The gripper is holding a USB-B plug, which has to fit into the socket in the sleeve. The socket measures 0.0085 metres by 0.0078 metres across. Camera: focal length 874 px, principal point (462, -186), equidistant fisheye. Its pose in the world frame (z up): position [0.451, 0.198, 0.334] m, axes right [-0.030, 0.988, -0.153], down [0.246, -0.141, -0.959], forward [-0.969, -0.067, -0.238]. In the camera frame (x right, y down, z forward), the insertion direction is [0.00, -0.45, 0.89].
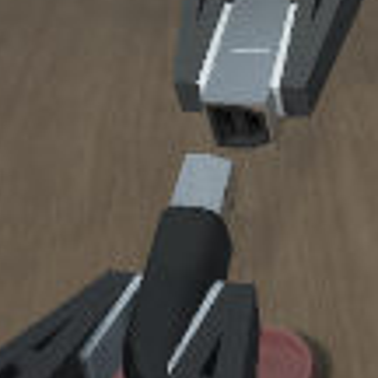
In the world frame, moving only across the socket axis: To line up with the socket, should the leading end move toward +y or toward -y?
+y
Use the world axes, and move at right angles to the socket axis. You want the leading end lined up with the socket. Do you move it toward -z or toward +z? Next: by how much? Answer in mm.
-z, 0.7 mm
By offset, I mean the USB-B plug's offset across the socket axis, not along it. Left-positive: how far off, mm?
2.2 mm
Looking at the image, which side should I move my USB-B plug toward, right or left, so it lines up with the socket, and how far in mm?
Right, 2.2 mm
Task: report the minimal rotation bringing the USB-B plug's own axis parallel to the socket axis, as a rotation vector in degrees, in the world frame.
[0, 0, 0]
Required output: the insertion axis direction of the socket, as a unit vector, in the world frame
[-0.98, 0.00, 0.22]
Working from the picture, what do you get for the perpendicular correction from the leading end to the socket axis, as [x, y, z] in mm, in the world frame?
[-0.2, 2.2, -0.7]
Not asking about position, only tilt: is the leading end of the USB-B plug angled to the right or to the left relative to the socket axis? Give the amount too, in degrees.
0.0°
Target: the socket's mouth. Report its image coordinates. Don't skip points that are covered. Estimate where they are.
(239, 127)
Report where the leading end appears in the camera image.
(213, 170)
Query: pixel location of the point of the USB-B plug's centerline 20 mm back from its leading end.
(187, 271)
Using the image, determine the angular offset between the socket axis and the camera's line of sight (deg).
49.0°
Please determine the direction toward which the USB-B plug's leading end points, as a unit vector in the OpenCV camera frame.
[0.00, -0.45, 0.89]
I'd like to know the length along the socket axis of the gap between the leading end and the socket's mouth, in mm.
10.2 mm
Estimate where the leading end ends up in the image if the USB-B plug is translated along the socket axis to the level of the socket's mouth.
(226, 125)
